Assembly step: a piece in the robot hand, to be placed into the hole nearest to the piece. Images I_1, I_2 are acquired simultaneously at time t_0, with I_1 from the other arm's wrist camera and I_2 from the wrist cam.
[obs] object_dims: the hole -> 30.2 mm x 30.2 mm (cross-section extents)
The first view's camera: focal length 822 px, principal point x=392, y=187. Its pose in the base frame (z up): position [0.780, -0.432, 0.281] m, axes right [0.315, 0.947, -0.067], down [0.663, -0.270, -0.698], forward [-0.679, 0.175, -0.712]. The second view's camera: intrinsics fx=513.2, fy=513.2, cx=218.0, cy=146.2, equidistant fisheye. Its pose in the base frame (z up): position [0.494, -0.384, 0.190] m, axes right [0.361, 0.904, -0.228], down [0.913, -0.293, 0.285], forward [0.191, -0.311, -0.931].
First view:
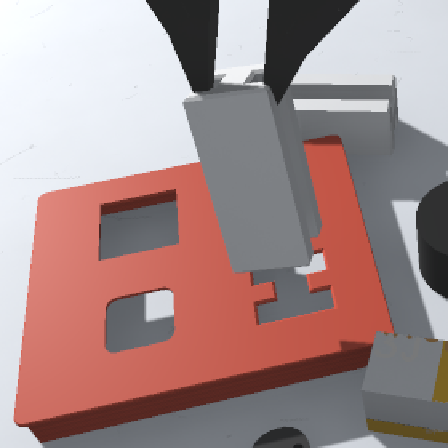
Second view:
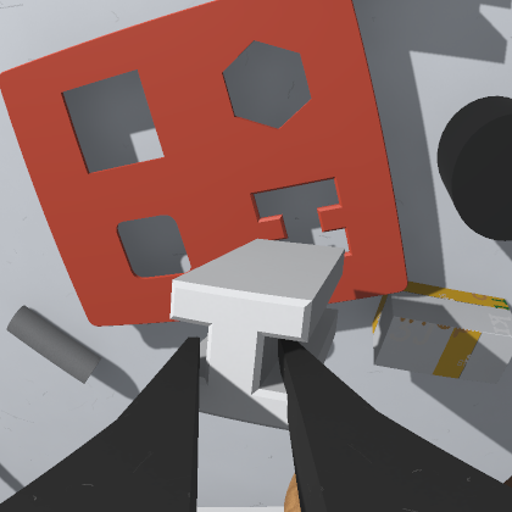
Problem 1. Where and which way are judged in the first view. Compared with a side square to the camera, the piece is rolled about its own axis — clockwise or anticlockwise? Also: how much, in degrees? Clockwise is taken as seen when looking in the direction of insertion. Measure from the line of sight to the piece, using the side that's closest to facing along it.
Clockwise, 19°
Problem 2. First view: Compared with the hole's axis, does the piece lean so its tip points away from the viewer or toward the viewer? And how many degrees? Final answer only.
Toward, 20°
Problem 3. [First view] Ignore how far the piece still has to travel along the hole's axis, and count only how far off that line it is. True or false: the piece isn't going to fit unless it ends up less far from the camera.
False
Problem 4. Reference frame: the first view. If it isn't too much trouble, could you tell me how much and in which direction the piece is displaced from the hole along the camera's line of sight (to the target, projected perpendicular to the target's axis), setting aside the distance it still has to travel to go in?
7 mm toward the camera
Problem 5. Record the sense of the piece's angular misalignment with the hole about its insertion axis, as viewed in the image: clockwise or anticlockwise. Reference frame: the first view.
clockwise
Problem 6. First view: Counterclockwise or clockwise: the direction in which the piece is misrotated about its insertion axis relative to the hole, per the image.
clockwise
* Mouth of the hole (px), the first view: x=291, y=285
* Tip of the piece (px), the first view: x=279, y=250
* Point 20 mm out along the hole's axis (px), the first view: x=283, y=253
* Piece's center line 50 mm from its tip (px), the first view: x=247, y=128
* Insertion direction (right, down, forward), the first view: [0.07, 0.70, 0.71]
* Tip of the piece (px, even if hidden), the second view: x=297, y=286
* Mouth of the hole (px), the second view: x=302, y=224
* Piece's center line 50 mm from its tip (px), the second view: x=256, y=332
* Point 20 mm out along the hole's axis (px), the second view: x=297, y=250
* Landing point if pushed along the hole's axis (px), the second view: x=304, y=242
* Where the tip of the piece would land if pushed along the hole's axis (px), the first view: x=292, y=300
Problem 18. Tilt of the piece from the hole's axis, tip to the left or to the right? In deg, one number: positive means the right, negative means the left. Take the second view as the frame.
9
